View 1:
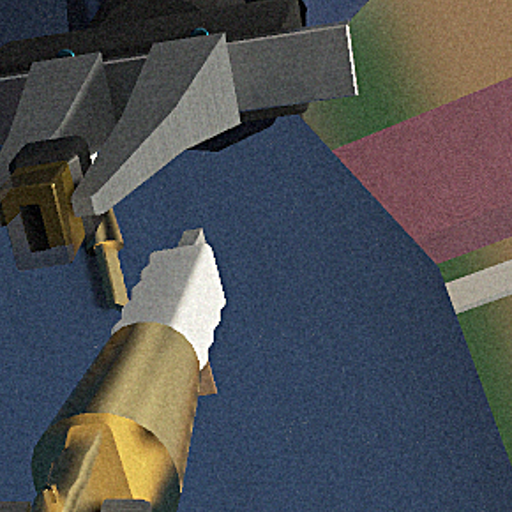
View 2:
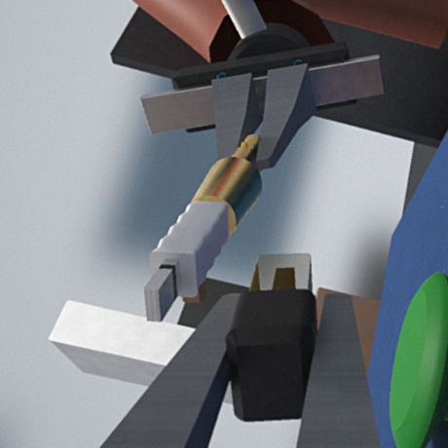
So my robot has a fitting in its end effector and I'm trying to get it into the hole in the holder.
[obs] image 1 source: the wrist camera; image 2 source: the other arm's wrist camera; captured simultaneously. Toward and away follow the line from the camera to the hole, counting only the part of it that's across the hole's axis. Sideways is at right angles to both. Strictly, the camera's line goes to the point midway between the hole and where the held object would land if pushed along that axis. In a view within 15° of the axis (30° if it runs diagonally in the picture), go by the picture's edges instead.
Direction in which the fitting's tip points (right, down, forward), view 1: [0.14, -0.36, 0.92]
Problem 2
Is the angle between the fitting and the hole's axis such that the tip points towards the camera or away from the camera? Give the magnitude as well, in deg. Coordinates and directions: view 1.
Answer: 3 deg towards
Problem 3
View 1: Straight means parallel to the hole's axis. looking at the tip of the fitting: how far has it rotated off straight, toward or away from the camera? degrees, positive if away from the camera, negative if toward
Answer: -3°
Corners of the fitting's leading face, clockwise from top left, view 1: [184, 230], [202, 227], [213, 271], [196, 273]
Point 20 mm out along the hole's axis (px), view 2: [294, 235]
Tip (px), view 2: [152, 306]
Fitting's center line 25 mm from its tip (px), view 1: [170, 322]
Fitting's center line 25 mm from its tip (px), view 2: [194, 243]
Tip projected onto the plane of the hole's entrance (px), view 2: [144, 321]
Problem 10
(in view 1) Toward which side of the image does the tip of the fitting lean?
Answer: Right
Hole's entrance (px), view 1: [34, 228]
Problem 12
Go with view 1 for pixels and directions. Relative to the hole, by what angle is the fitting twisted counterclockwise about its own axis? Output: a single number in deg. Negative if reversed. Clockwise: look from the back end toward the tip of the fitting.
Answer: 3
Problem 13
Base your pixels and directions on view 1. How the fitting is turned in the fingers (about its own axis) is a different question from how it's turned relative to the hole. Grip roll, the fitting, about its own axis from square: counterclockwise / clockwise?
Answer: Counterclockwise
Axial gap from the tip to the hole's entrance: 0.0048 m
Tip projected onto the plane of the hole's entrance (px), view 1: [201, 239]
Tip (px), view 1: [199, 250]
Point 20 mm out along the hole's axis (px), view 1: [4, 276]
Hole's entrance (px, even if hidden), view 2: [286, 286]
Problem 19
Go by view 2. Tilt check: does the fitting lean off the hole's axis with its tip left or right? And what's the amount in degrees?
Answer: 5 deg left
